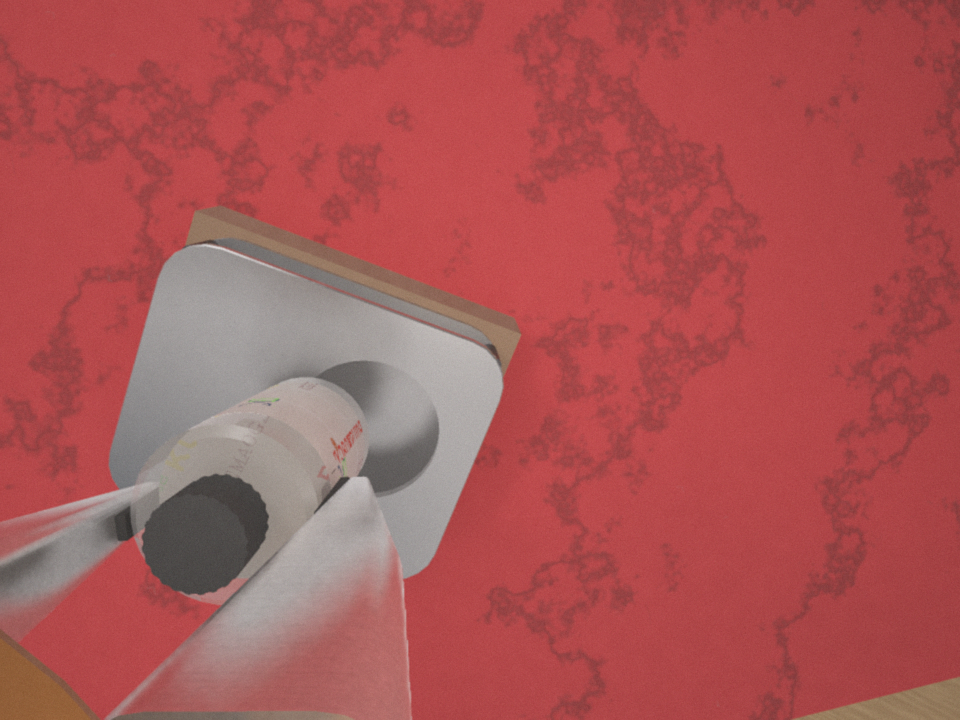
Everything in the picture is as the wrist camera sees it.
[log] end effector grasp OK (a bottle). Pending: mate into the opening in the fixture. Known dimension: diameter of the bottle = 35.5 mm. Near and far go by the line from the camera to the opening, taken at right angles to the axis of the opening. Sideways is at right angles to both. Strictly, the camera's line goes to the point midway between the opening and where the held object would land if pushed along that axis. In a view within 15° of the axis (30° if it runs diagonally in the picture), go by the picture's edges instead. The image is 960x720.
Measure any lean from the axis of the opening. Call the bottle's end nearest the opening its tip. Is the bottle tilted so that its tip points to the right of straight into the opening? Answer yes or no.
yes
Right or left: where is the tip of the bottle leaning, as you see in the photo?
right
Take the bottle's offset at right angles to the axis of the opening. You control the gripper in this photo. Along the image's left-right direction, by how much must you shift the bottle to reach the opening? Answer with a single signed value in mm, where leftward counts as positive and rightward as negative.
-14.7 mm
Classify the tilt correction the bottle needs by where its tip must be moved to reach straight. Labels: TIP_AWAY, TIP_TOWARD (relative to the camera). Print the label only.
TIP_TOWARD
